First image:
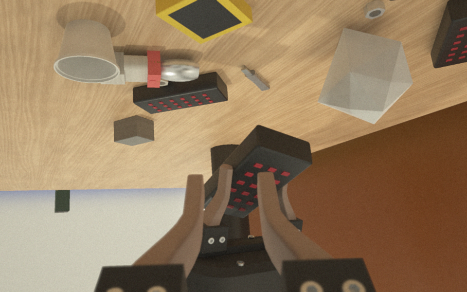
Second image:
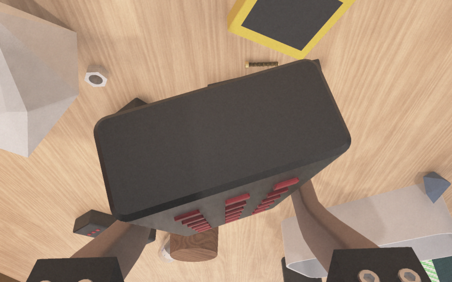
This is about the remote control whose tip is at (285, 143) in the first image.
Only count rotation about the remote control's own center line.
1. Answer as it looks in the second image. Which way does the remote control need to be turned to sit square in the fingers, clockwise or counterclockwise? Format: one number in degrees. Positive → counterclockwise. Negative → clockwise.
-16
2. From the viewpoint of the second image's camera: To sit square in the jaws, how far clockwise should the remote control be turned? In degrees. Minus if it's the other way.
16
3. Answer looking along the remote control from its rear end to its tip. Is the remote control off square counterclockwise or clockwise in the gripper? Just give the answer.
Counterclockwise
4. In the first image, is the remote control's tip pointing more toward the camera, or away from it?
Toward
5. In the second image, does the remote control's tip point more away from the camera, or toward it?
Away
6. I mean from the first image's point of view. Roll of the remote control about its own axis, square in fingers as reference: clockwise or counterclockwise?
Clockwise
